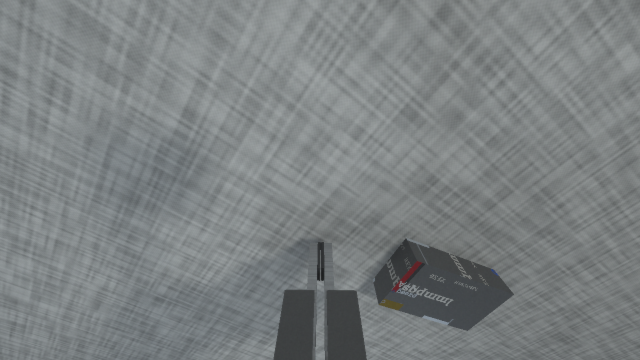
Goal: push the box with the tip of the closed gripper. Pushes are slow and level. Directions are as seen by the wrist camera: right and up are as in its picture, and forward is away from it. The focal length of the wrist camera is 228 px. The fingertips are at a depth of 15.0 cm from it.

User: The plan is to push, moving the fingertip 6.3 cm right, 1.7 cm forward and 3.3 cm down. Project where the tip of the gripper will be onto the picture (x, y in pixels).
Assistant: [407, 286]

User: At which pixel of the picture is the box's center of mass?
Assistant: [438, 286]

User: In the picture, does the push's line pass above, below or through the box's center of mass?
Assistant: Below it

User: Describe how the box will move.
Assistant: It slides, and turns counterclockwise by about 15° (seen from above).
